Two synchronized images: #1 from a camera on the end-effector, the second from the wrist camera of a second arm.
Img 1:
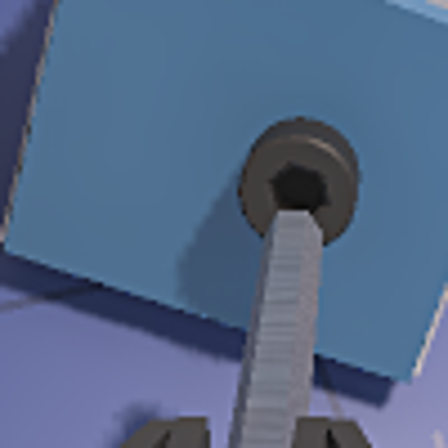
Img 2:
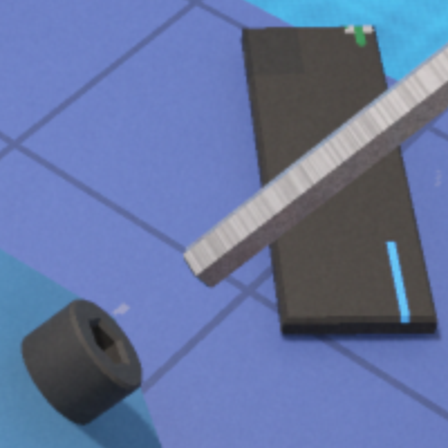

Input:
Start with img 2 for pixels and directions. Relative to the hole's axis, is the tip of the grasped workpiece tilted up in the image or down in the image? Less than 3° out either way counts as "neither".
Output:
neither
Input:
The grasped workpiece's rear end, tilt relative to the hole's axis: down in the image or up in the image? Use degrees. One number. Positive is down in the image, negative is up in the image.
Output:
-1.6
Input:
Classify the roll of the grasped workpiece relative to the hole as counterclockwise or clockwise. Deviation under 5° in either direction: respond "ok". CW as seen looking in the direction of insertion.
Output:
Counterclockwise
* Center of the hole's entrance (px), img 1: [297, 195]
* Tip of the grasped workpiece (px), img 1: [294, 233]
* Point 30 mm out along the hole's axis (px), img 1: [269, 305]
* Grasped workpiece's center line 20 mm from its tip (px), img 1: [283, 316]
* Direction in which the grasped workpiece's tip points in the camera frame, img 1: [-0.05, -0.50, 0.86]
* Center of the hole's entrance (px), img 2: [109, 342]
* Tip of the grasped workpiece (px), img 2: [196, 269]
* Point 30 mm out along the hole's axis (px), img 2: [339, 174]
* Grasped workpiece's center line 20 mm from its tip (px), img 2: [353, 148]
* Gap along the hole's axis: 12.5 mm
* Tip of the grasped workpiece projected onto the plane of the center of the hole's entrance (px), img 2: [105, 336]
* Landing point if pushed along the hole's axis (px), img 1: [304, 193]
